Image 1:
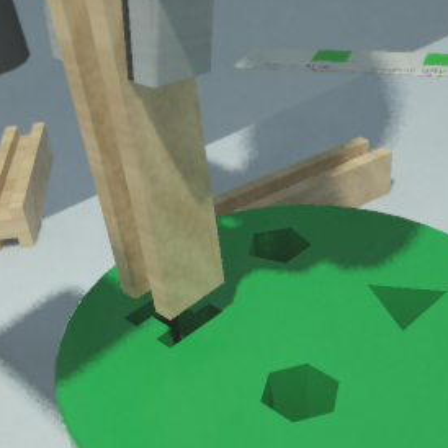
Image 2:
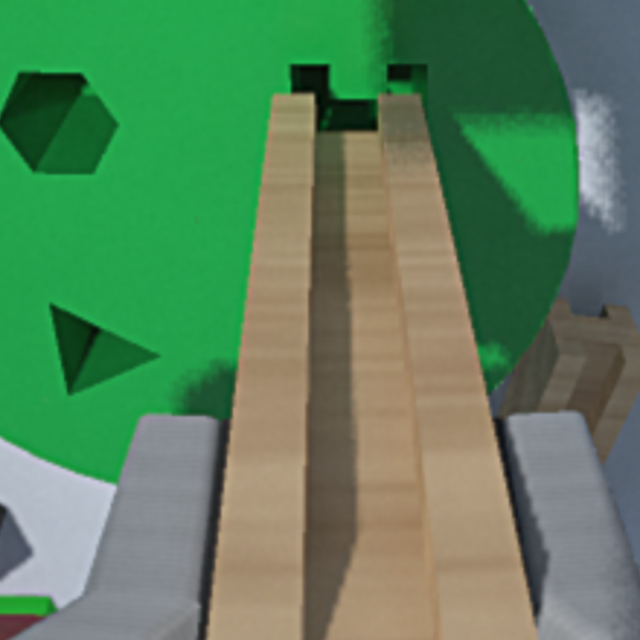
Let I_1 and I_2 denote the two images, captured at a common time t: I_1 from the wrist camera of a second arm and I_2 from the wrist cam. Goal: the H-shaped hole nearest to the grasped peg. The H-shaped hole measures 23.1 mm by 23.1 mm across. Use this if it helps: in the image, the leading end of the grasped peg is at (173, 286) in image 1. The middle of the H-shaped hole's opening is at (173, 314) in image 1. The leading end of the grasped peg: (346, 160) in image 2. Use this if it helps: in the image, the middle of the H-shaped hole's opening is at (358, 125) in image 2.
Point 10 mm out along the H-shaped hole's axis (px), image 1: (169, 290)
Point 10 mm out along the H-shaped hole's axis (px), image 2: (359, 152)
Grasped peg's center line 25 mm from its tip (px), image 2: (349, 241)
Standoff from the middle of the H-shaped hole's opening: 0.0122 m
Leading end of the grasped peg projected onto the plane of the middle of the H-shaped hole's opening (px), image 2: (346, 127)
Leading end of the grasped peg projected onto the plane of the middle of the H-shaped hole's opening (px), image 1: (178, 316)
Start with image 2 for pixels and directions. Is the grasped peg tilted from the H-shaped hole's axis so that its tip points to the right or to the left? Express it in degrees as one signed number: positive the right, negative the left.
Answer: -1
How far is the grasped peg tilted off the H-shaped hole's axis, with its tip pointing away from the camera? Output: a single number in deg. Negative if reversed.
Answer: 1
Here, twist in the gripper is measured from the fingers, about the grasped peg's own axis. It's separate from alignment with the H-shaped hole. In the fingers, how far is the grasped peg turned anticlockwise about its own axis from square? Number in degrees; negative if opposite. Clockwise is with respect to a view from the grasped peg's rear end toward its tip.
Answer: 0
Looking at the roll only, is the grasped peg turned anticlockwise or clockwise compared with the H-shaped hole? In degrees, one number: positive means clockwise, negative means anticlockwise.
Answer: 0
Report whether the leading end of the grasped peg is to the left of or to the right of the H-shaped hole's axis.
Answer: Left
